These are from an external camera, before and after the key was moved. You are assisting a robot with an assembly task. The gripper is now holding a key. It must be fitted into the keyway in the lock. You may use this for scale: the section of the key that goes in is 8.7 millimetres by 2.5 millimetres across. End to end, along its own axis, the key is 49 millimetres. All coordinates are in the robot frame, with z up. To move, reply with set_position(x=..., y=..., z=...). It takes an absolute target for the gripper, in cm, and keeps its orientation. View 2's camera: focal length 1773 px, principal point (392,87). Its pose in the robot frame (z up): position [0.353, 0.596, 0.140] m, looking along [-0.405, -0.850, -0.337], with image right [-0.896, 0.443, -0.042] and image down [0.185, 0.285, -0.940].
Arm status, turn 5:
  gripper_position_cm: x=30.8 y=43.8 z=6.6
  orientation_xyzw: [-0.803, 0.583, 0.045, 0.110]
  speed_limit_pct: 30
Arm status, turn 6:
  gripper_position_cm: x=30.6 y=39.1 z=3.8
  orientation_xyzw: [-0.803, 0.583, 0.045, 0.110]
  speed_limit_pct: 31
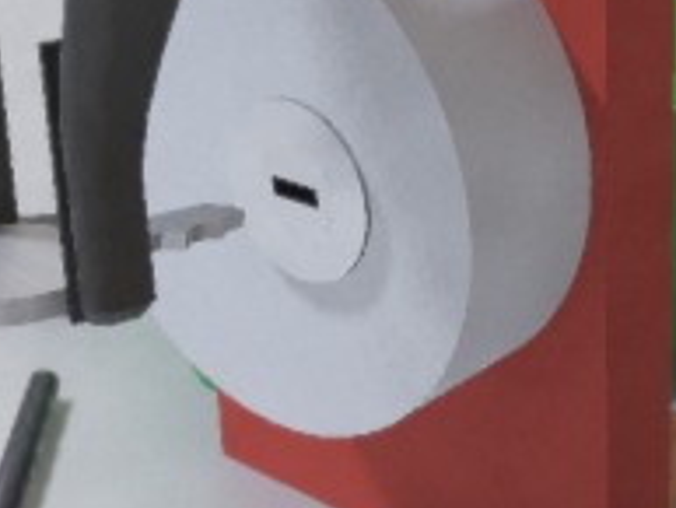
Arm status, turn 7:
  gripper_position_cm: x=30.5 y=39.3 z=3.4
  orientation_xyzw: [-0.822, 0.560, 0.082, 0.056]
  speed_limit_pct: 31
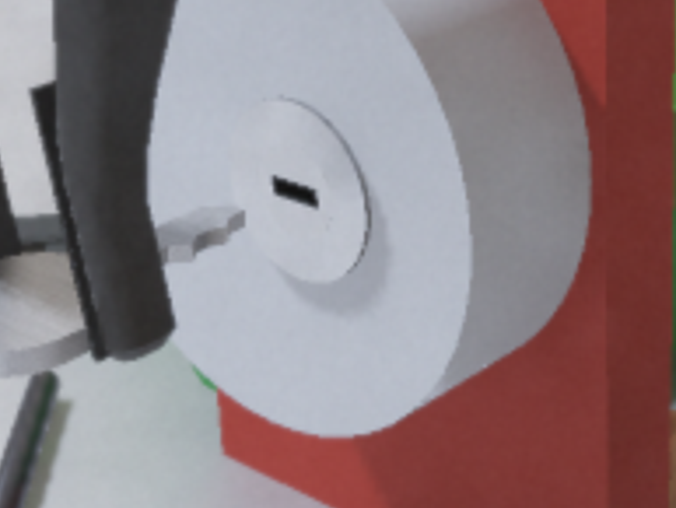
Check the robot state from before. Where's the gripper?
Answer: x=30.5 y=39.3 z=3.4
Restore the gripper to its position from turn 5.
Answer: set_position(x=30.8, y=43.8, z=6.6)
